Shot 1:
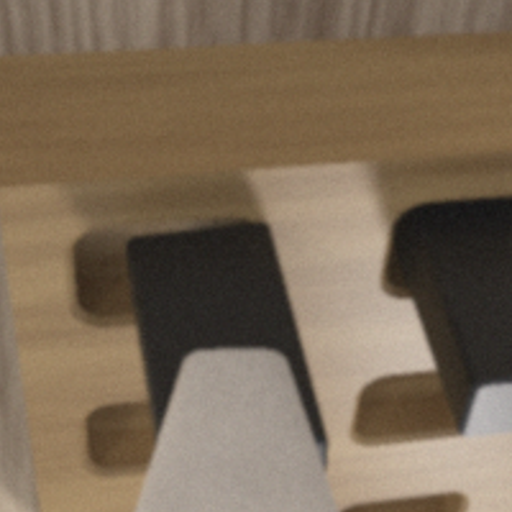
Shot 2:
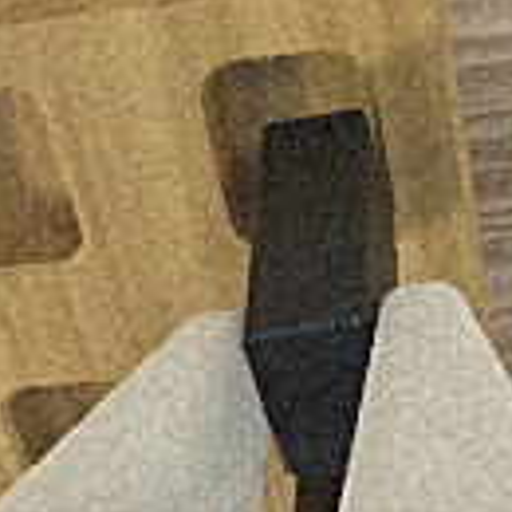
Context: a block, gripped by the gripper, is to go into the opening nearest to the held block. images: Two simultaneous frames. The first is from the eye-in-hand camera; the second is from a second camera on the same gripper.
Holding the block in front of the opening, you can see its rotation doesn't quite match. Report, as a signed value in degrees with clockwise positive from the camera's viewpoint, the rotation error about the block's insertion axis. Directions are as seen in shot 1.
-3 degrees
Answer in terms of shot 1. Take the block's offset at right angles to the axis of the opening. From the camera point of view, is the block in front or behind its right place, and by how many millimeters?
In front, 1.8 mm
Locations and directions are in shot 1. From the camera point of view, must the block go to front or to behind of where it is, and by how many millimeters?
To behind, 1.8 mm
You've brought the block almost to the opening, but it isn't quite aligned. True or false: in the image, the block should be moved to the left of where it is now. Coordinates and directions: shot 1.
True
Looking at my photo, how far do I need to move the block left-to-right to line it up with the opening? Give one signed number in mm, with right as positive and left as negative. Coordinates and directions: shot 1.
-4.0 mm
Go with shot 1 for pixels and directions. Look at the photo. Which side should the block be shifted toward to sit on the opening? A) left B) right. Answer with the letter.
A
